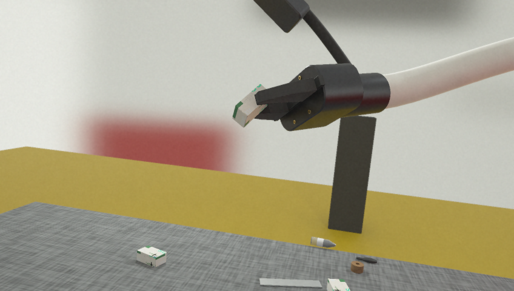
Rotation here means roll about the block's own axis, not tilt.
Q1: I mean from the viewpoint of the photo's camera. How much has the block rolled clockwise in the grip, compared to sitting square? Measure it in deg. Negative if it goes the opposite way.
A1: -15
